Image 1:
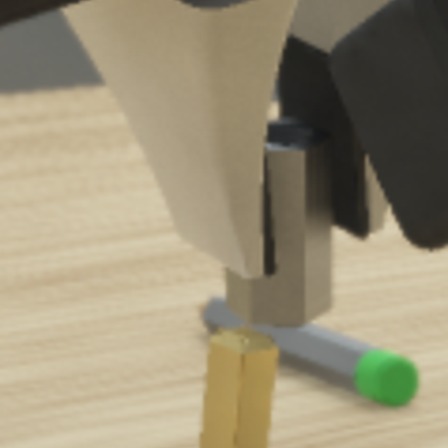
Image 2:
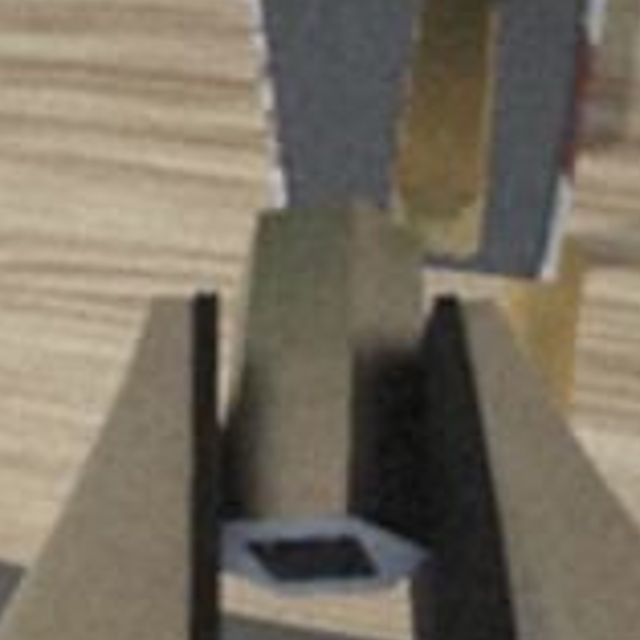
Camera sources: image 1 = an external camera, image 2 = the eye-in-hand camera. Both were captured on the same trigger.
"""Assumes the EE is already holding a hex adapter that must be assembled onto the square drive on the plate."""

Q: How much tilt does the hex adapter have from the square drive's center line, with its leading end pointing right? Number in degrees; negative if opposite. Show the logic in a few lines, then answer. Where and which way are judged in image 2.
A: Leading end at (330, 254)
20 mm back along its center line: (316, 515)
If it were straight, that would be at (268, 511)
The difference has a component of 48.3 px right
At about 16.92 px/mm, that's 48.3 / 16.92 = 2.9 mm
Its rear end leans asin(2.9 / 20) = 8° that way, so its leading end points left
=> -8
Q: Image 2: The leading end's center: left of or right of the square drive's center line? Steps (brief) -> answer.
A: Leading end at (330, 254), square drive at (433, 234)
Gap along the axis ≈ 1.5 mm
Pushed straight on, it lands at (333, 238)
Its miss has a component of 97.7 px left
Scale that way ≈ 14.2 px/mm
Offset = 97.7 / 14.2 = 6.9 mm
=> Left
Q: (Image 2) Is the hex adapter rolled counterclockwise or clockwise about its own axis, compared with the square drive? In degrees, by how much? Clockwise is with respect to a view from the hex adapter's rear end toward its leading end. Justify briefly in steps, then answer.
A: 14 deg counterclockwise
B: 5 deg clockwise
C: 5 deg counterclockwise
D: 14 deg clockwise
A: Across its leading end, its midline runs from (246, 268) to (417, 240)
Matched to the square drive, that would run from (242, 254) to (419, 254)
So it's rolled about 14° counterclockwise
=> A
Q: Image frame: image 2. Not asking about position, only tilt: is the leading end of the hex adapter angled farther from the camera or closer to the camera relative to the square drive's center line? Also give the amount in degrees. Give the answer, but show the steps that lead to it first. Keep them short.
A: If it were straight, the hex adapter would be seen about 51° from end-on
It's seen about 50° from end-on
Its rear end leans 51 - 50 = 1° closer to the camera, so its leading end points farther from the camera
=> Farther, 1 deg
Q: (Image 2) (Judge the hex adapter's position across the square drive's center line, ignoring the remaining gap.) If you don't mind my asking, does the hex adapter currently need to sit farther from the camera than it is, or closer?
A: closer
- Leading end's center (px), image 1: (278, 309)
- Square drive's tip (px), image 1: (245, 332)
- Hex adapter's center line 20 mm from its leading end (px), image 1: (278, 156)
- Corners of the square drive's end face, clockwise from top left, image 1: (215, 328), (245, 323), (274, 335), (244, 340)
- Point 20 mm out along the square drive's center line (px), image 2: (392, 495)
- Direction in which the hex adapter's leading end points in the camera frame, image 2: [0.13, -0.82, 0.57]
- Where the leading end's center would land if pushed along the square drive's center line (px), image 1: (277, 321)
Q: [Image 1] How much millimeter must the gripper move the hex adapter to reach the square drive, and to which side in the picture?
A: 3.9 mm to the left
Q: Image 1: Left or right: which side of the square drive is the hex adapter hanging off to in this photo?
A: right
